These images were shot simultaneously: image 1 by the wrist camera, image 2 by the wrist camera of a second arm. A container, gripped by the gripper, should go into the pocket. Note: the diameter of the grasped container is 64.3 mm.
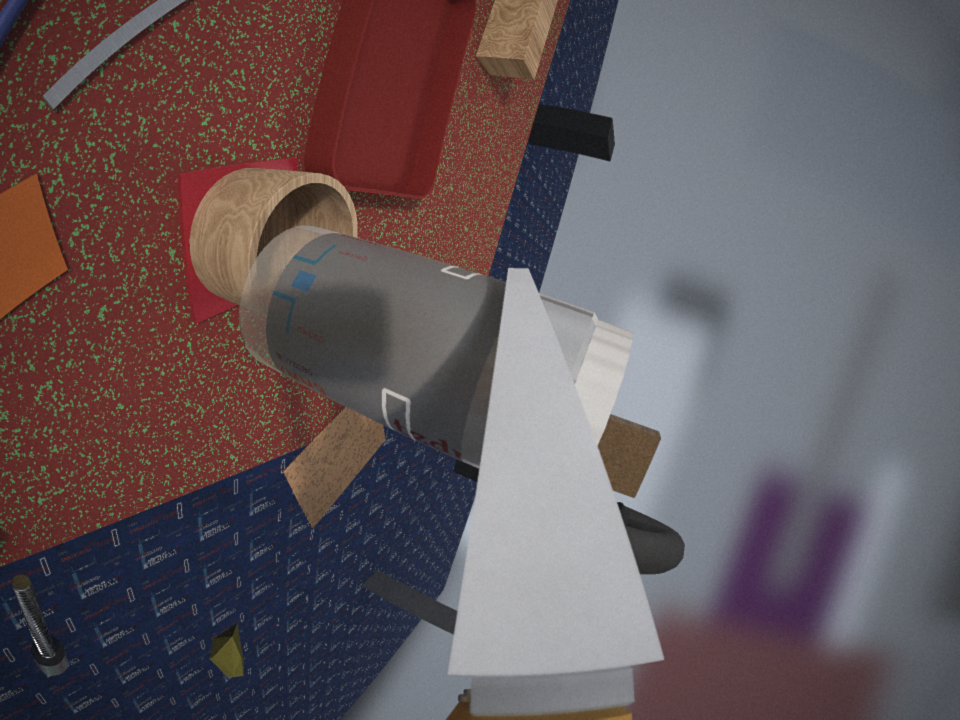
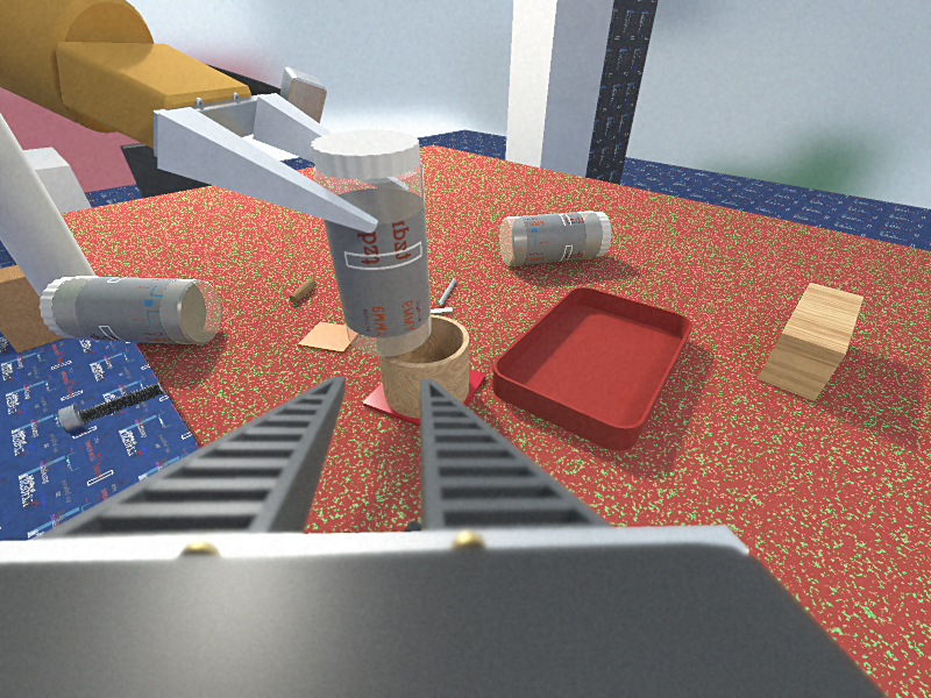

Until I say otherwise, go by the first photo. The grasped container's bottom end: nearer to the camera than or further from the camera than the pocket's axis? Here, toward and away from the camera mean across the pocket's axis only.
Nearer
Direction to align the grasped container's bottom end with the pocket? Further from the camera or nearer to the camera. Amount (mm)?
11.7 mm further
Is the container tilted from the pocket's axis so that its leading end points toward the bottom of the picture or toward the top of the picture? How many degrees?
1° up
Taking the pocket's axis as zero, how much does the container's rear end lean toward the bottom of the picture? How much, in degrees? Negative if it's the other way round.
1
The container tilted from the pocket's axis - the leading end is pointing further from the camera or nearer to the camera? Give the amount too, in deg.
3° nearer
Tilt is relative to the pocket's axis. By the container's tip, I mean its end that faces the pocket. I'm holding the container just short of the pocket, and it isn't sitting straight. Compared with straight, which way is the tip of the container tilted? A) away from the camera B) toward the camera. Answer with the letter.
B
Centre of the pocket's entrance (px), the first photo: [309, 250]
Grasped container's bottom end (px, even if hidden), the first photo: [291, 296]
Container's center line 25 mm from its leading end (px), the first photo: [333, 312]
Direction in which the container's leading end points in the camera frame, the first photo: [-0.91, -0.35, 0.24]
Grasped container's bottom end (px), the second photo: [390, 331]
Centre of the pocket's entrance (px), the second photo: [423, 338]
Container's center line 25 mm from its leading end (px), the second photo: [386, 304]
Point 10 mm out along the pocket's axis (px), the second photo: [422, 328]
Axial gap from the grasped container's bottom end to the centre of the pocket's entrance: 9.0 mm
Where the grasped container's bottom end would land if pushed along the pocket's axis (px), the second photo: [391, 341]
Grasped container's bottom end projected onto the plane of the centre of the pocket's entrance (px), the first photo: [278, 291]
